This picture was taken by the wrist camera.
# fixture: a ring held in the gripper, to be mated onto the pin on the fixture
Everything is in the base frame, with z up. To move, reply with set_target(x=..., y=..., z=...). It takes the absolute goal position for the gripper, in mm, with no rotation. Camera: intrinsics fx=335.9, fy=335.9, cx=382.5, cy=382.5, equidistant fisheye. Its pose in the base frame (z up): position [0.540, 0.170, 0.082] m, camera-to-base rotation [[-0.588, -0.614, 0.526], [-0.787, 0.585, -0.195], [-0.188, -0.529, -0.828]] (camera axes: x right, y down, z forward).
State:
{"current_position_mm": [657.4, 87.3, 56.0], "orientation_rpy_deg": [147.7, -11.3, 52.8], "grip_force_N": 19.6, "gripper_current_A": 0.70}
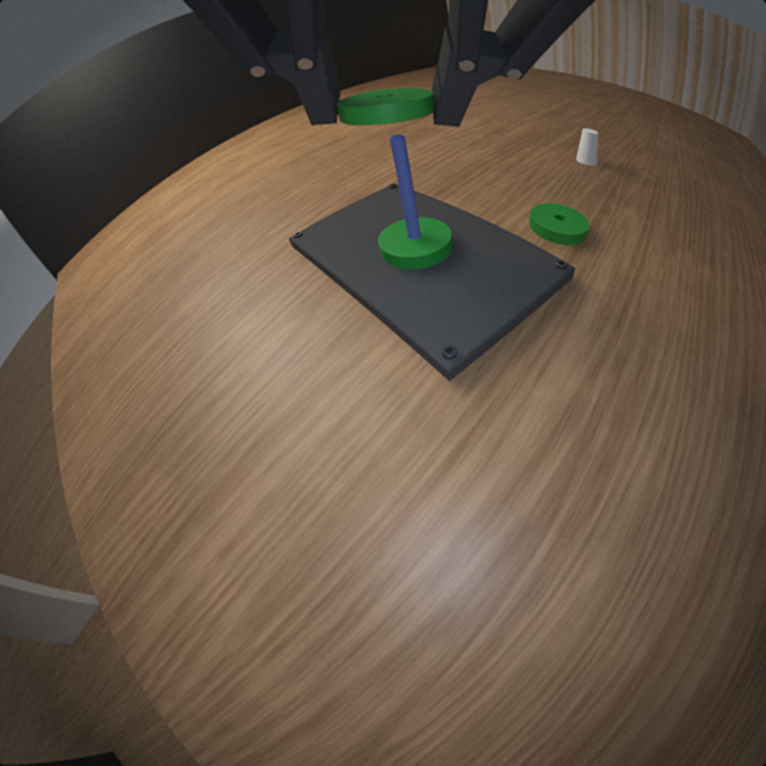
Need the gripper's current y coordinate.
87.3

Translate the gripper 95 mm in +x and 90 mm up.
set_target(x=752.4, y=87.3, z=146.0)
